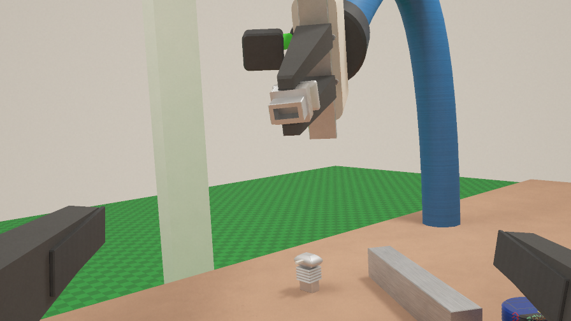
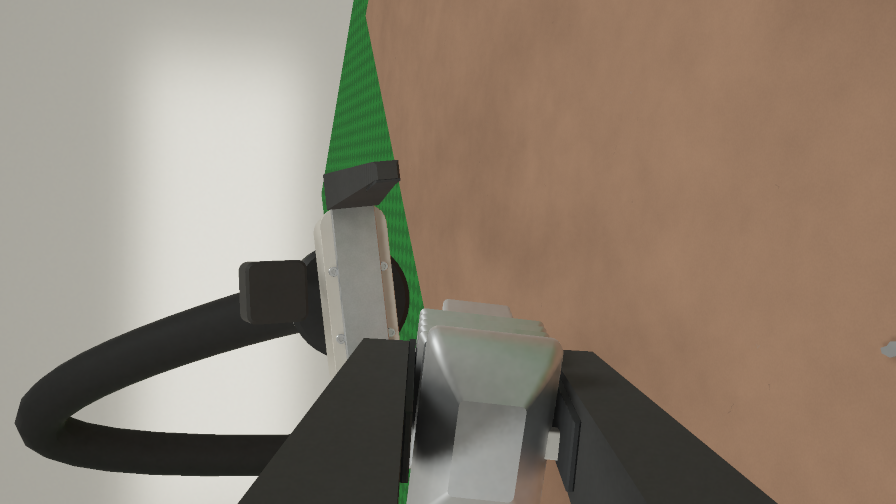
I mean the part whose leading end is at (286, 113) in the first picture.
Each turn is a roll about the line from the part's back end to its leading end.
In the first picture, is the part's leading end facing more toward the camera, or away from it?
toward

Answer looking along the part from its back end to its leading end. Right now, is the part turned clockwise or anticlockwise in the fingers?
clockwise

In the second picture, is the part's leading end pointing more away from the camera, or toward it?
away
